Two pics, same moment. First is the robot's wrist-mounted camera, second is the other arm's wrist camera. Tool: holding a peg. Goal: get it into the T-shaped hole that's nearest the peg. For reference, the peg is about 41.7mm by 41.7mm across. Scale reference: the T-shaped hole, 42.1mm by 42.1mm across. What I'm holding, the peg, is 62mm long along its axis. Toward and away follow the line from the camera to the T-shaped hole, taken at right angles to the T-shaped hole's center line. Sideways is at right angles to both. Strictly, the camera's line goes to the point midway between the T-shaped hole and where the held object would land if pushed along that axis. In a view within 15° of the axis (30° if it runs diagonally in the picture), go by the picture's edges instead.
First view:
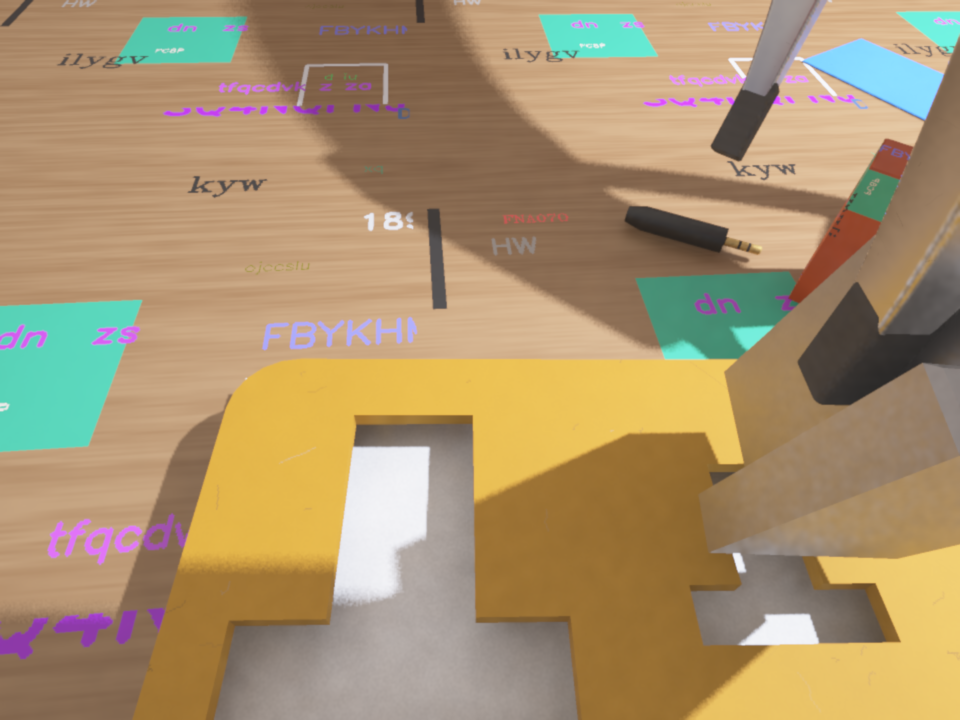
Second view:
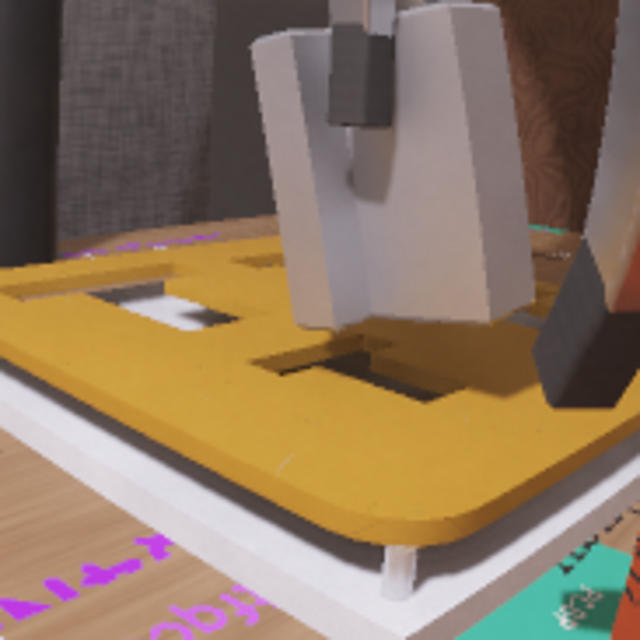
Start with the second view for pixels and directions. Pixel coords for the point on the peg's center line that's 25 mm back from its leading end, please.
x=417, y=194
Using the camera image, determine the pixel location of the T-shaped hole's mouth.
x=375, y=369
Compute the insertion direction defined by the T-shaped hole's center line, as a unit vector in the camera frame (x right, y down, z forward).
[-0.03, 0.96, 0.29]
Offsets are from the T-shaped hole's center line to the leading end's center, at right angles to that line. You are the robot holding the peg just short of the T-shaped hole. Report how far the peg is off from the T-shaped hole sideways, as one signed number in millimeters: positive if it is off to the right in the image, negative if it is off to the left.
+11.2 mm
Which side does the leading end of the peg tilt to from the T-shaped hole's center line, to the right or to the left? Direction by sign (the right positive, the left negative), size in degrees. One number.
12
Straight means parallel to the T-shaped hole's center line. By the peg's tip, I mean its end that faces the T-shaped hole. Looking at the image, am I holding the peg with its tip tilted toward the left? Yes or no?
No
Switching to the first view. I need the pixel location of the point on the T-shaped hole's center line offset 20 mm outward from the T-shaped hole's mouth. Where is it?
x=810, y=508
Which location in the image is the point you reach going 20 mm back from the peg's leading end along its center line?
x=837, y=426
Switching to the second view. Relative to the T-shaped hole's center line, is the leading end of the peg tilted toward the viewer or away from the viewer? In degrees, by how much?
1° toward
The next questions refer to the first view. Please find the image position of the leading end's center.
x=777, y=459
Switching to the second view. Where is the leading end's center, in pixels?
x=431, y=311
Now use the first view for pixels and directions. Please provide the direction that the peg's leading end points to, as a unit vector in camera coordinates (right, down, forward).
[-0.14, 0.47, 0.87]
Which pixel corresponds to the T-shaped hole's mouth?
x=769, y=545
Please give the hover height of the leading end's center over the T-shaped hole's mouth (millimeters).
16.2
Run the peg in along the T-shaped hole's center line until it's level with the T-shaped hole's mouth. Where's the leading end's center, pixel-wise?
x=749, y=492
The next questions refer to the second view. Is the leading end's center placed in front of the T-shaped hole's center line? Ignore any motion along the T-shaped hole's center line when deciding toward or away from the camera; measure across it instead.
Yes
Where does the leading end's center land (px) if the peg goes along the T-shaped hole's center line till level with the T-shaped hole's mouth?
x=423, y=383
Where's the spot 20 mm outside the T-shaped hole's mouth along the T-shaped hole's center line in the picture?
x=382, y=282
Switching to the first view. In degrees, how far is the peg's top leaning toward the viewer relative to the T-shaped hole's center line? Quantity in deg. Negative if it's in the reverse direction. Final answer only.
1
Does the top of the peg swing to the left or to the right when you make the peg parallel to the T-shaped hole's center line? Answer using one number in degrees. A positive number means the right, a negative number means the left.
-12
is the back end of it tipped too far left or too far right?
right
